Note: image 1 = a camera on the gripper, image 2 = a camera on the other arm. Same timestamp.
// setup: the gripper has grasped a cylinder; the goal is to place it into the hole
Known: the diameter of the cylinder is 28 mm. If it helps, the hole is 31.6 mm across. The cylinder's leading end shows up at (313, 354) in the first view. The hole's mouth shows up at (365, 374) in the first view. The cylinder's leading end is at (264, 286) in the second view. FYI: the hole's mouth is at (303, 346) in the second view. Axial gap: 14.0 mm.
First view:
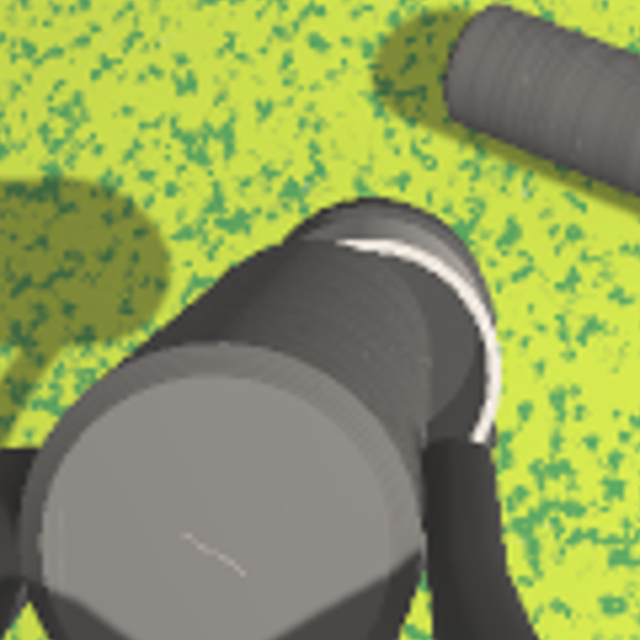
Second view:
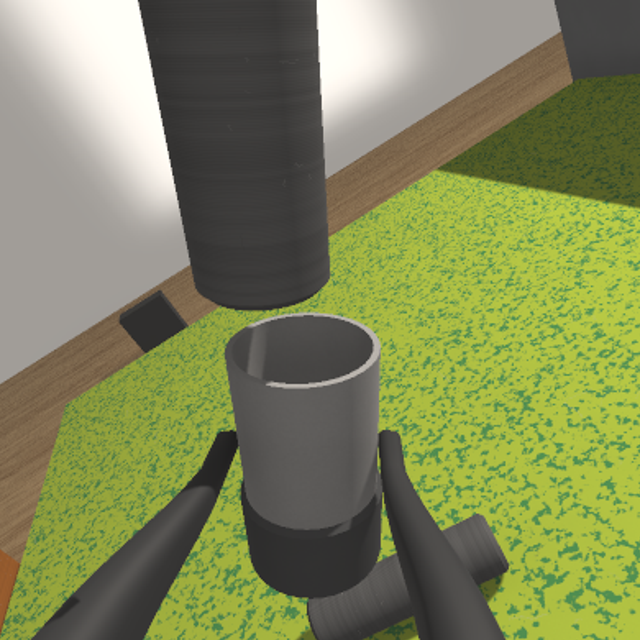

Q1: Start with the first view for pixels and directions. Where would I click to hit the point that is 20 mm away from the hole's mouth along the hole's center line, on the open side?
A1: (361, 401)
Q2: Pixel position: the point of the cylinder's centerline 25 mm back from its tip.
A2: (295, 389)
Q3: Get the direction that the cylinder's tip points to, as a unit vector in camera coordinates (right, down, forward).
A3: [0.01, -0.13, 0.99]
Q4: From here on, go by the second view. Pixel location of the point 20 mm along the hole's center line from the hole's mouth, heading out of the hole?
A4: (297, 259)
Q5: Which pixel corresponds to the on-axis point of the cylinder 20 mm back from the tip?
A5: (252, 187)
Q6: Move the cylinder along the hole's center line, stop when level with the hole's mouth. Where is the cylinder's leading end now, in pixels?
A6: (270, 344)
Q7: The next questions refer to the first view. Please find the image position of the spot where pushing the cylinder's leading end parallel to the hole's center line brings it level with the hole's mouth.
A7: (318, 338)
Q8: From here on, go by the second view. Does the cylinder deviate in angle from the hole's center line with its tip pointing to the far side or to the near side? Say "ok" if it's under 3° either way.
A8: ok
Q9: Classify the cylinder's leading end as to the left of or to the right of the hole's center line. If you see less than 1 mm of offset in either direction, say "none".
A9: left
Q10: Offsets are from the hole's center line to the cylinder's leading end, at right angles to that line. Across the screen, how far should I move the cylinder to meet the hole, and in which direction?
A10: 7 mm to the right
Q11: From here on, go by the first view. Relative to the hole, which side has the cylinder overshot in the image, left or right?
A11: Left
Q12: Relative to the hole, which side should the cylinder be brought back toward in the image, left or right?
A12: Right
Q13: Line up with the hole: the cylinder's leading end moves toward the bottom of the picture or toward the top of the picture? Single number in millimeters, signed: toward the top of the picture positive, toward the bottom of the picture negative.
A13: -5
